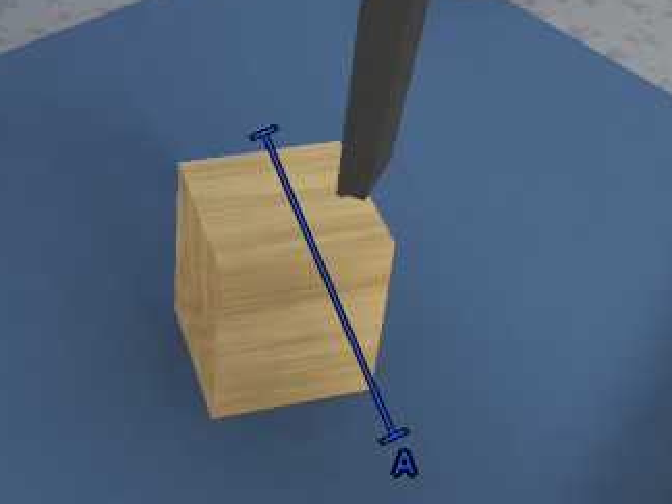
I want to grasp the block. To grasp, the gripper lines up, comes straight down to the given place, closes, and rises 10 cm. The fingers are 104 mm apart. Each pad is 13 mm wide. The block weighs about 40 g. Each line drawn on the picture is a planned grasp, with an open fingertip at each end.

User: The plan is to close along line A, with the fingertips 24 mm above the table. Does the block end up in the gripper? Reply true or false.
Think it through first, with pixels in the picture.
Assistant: Open fingertips: (263, 132) and (393, 436)
Way in: clear.
The fingers overlap it by 22 mm from their tips.
Width at the pads: 36 mm
Once gripped, the pads press on it head-on.
Weight: about 40 g
Center of mass: (276, 277), 11 mm horizontally from the middle of where it's gripped
The pads can hold that.
Answer: true
